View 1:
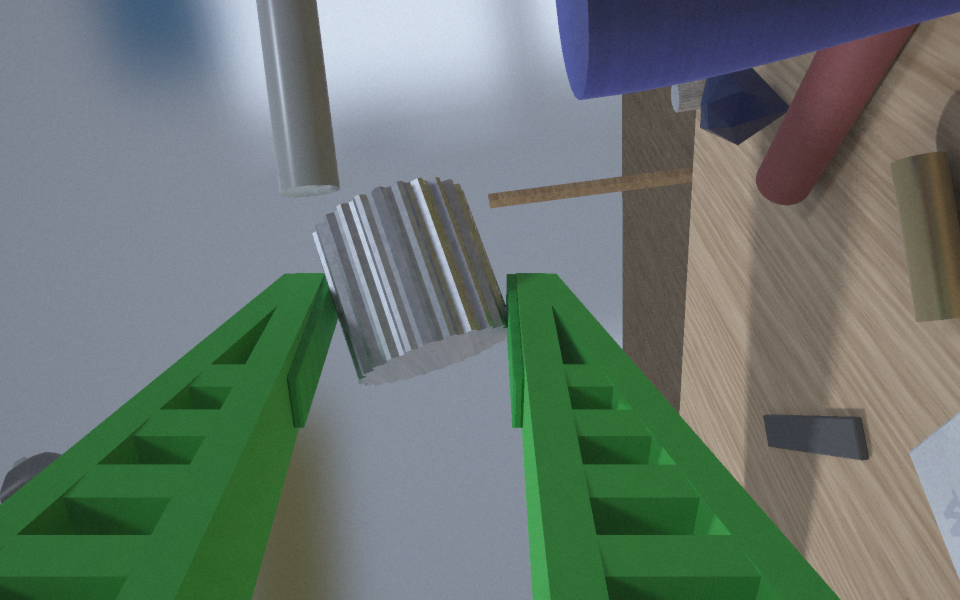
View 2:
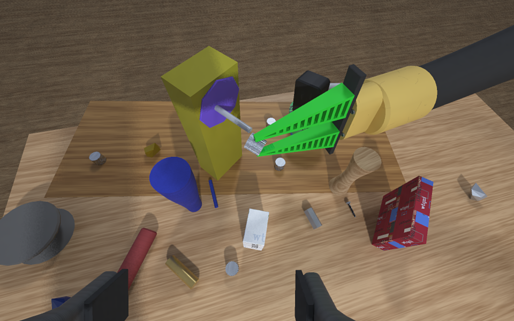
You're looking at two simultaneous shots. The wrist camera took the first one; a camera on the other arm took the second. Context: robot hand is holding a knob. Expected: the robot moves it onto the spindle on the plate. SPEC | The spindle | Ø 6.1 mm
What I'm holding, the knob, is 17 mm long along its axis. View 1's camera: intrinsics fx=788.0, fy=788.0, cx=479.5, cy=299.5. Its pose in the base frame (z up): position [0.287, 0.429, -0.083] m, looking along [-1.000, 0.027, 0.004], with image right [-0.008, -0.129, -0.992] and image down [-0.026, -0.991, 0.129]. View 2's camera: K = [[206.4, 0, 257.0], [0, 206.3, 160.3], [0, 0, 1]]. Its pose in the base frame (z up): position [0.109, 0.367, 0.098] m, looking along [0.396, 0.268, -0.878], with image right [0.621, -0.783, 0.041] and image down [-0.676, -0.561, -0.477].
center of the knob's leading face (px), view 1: (389, 216)
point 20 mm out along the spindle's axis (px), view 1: (334, 383)
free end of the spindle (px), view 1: (310, 191)

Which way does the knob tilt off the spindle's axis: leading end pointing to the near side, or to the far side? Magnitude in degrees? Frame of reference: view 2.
16° to the near side

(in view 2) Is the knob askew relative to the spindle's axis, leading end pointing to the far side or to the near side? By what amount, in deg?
16° to the near side
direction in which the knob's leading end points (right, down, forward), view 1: [-0.33, -0.92, 0.22]
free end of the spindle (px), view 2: (250, 130)
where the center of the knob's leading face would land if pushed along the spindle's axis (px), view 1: (386, 192)
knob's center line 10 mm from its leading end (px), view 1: (417, 298)
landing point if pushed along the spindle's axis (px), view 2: (246, 138)
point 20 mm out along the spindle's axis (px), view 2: (266, 141)

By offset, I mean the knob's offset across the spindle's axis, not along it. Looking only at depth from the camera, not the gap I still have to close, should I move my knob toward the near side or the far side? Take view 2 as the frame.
Toward the near side.
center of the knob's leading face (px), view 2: (248, 140)

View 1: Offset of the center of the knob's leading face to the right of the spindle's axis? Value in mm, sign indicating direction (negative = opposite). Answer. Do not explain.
8

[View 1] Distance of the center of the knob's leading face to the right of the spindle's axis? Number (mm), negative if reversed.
8
